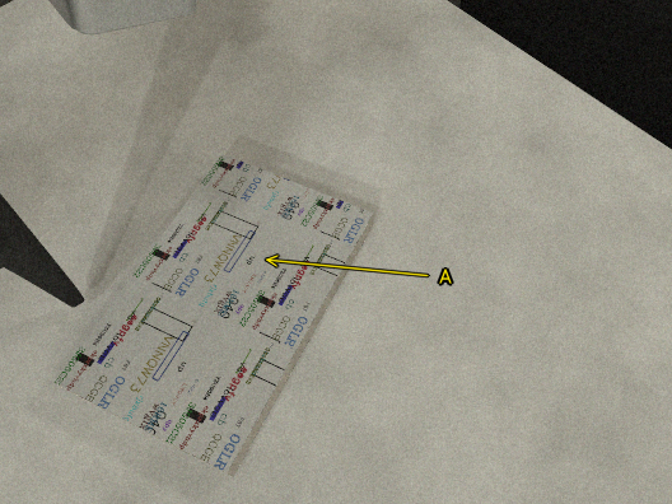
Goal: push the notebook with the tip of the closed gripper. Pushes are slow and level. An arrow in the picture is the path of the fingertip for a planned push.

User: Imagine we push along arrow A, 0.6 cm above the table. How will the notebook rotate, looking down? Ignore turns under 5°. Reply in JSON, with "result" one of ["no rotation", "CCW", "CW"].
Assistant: {"result": "CCW"}

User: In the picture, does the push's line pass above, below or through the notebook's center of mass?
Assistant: Above it

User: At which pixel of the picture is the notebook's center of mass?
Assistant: (227, 297)

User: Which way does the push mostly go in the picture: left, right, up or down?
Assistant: left
